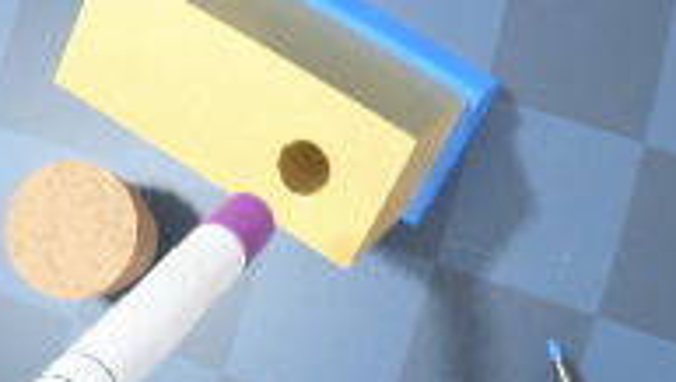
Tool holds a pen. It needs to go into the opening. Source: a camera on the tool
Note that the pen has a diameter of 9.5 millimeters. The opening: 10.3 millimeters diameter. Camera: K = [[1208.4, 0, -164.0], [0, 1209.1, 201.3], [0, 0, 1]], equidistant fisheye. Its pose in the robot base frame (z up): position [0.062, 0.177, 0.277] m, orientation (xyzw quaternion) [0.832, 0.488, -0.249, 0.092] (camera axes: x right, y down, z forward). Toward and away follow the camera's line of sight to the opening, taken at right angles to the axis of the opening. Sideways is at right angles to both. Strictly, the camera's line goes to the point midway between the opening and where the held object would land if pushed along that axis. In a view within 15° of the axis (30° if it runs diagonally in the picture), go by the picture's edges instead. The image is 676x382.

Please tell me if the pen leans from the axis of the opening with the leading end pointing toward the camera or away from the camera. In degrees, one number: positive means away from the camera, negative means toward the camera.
-7
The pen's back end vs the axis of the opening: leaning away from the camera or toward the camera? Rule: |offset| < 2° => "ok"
away
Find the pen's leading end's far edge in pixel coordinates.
(233, 227)
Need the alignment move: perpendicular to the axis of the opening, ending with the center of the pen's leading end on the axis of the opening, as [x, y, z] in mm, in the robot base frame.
[-1.9, -2.4, -0.5]
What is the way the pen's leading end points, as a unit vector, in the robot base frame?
[-0.29, 0.44, -0.85]
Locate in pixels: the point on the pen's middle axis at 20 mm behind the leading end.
(195, 275)
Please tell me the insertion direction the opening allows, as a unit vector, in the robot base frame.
[-0.18, 0.34, -0.92]
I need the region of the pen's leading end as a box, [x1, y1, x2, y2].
[228, 195, 271, 239]
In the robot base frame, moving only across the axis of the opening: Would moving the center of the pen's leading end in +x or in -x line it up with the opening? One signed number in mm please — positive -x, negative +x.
+1.9
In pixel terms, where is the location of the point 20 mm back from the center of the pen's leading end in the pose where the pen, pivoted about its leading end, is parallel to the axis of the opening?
(197, 253)
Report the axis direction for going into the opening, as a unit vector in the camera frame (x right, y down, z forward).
[0.66, -0.24, 0.72]
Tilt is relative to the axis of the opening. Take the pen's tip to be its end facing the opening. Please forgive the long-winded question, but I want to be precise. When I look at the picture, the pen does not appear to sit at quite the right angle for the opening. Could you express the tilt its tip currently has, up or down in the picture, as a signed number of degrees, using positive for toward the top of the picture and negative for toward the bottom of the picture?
+7°
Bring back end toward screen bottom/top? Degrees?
Toward screen top, 7°
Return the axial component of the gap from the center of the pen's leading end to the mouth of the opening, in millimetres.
33.1
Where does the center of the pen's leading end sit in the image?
(250, 217)
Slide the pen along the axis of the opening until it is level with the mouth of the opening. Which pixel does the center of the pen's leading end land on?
(318, 170)
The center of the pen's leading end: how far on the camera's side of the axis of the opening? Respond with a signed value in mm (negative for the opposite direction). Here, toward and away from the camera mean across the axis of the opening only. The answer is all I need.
+2.4
